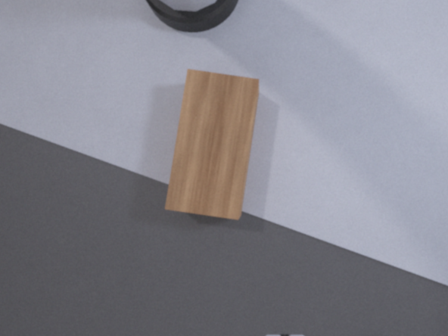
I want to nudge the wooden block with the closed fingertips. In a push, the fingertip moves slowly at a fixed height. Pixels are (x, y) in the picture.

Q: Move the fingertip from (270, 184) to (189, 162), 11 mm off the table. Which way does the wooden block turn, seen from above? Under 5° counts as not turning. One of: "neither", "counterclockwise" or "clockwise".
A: clockwise
